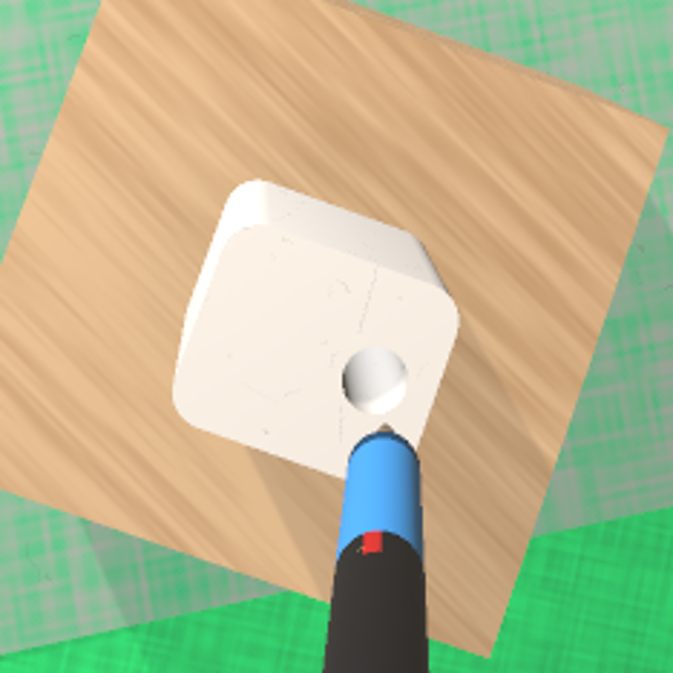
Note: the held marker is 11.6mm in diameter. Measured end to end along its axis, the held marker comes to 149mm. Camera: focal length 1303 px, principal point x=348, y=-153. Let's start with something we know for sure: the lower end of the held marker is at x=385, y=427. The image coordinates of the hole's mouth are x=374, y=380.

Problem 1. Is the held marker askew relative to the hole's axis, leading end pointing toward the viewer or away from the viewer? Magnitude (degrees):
6° away
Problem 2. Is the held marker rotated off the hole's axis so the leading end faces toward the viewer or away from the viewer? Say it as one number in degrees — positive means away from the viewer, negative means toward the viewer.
6
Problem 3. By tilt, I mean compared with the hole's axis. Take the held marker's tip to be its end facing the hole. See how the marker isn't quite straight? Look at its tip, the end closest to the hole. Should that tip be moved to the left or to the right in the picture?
Left
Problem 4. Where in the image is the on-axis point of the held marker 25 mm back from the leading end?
x=383, y=475
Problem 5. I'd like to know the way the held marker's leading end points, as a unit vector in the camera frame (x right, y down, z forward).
[0.04, 0.14, 0.99]
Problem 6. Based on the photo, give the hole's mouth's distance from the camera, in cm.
27.4 cm
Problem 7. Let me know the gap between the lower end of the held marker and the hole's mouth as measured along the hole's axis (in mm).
24.7
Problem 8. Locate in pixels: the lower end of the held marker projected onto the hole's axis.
x=387, y=428
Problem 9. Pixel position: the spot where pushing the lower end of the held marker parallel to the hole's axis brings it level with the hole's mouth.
x=372, y=379
